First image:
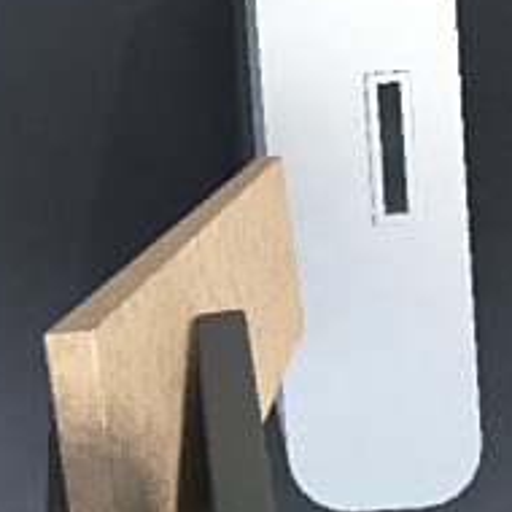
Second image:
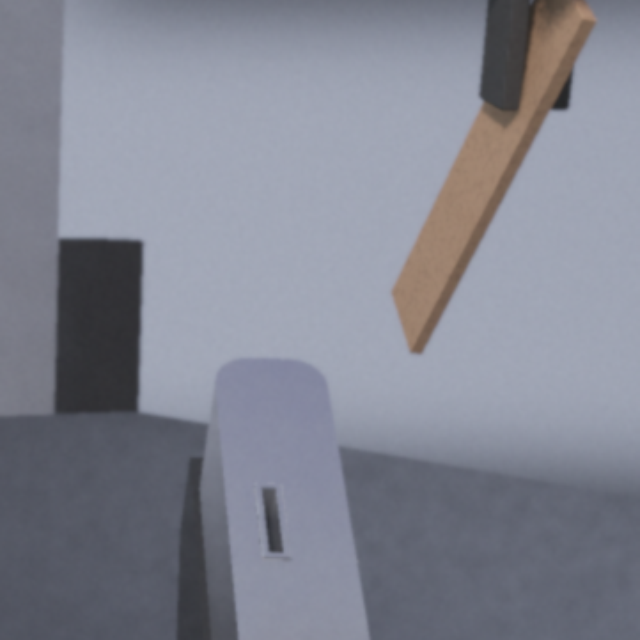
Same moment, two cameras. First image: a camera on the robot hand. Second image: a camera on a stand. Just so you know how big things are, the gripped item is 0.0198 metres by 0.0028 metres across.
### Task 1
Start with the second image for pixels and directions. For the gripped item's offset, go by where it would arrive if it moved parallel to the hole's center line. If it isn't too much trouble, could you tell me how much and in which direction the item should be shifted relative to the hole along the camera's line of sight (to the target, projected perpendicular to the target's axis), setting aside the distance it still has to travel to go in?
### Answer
9.8 mm toward the camera

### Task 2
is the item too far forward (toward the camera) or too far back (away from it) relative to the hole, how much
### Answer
too far back, 9.8 mm

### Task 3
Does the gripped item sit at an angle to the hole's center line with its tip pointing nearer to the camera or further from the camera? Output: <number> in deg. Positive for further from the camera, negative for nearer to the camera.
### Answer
-3.6

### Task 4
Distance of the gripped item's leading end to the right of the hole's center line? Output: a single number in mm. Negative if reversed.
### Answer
19.9

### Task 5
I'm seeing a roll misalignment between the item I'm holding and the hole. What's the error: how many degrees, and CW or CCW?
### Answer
3.6° CCW

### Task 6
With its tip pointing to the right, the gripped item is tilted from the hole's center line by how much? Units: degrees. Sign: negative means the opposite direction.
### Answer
-9.8

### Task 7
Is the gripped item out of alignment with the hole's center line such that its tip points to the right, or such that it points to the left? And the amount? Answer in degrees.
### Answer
9.8° left
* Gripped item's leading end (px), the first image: (281,243)
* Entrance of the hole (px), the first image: (392,148)
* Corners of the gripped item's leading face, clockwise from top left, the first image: (257,157), (282,155), (305,328), (280,330)
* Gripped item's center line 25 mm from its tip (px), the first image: (250,287)
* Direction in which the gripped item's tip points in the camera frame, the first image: [0.22, -0.10, 0.97]
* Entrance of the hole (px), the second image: (272,519)
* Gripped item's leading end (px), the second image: (405,323)
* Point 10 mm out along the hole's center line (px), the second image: (277,493)
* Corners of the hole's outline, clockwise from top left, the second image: (261,487), (276,487), (284,552), (269,551)
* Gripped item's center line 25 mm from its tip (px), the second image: (448,238)
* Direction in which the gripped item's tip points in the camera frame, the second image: [-0.22, 0.70, 0.68]
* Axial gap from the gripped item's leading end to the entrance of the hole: 64.5 mm
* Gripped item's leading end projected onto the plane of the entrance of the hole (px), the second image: (357,509)
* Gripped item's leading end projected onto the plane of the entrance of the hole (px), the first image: (256,182)

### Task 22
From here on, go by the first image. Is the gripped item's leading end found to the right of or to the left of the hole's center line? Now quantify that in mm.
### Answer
21.5 mm left

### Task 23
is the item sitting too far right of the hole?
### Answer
no
